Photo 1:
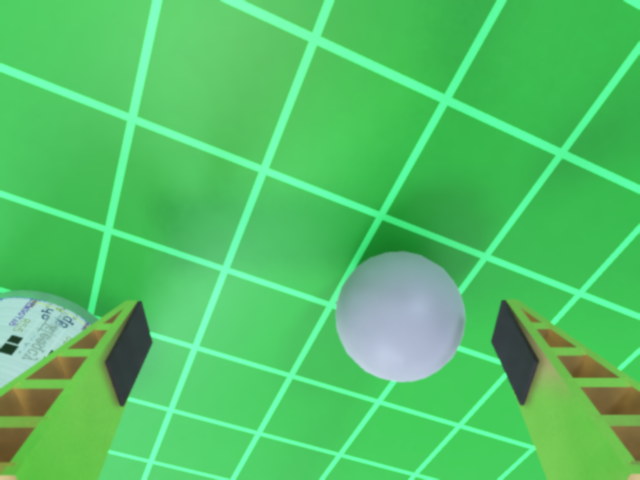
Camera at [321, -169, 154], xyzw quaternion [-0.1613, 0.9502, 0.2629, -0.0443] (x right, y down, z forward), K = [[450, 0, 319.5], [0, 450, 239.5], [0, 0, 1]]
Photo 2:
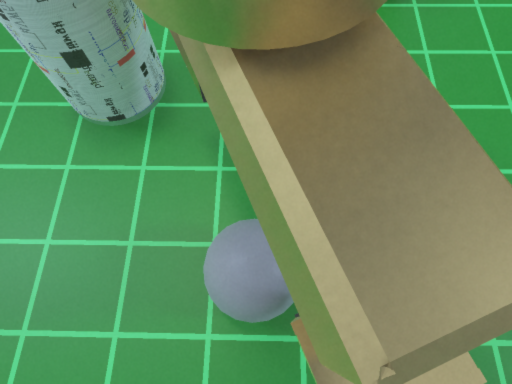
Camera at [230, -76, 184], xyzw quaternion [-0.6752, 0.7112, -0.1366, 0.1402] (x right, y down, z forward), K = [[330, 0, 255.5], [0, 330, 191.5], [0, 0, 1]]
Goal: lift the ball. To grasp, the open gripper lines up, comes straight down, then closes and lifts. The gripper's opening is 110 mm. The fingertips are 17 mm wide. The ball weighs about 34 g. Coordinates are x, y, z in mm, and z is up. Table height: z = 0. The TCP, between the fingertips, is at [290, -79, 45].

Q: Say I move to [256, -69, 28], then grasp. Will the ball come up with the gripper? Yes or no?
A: Yes

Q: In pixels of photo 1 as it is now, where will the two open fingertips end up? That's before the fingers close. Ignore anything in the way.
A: [250, 334] and [546, 333]

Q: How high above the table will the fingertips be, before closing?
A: 28 mm
